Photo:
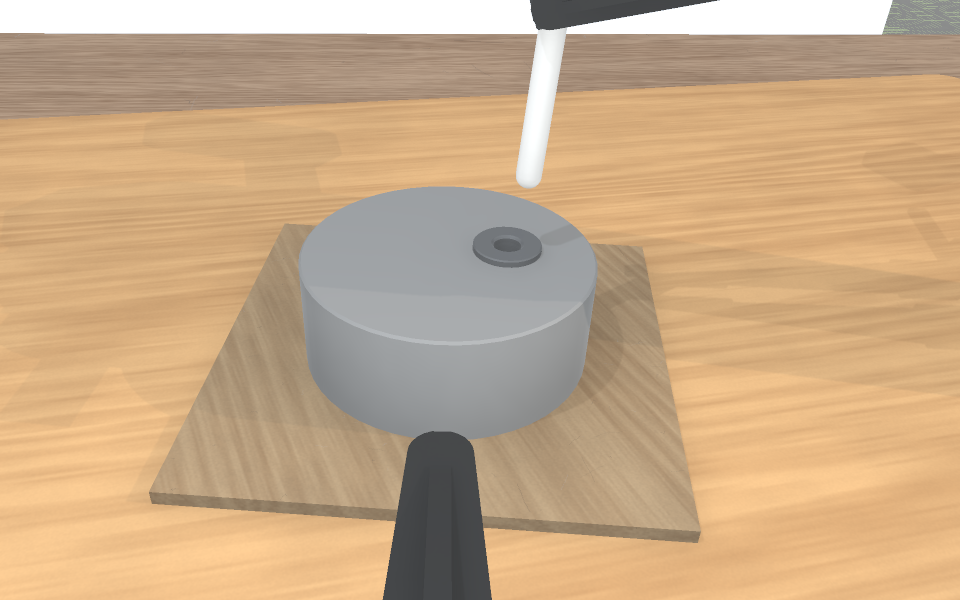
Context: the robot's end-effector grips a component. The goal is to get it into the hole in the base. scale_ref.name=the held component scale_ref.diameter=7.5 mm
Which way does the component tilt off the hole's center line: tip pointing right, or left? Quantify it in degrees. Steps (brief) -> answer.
Tip at (526, 187)
30 mm back along its center line: (543, 83)
If it were straight, that would be at (535, 86)
The difference has a component of 8.4 px right
At about 3.72 px/mm, that's 8.4 / 3.72 = 2.3 mm
Its back end leans asin(2.3 / 30) = 4° that way, so its tip points left
Answer: Left, 4°
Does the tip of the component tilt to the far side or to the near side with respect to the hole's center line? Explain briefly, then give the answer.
If it were straight, the component would be seen about 63° from end-on
It's seen about 70° from end-on
Its back end leans 70 - 63 = 7° to the far side, so its tip points to the near side
Answer: Near side
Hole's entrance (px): (507, 243)
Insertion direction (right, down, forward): [-0.04, 0.82, 0.57]
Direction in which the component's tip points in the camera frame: [-0.13, 0.87, 0.48]
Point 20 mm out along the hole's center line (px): (511, 183)
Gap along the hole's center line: 18.9 mm
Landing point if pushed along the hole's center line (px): (522, 244)
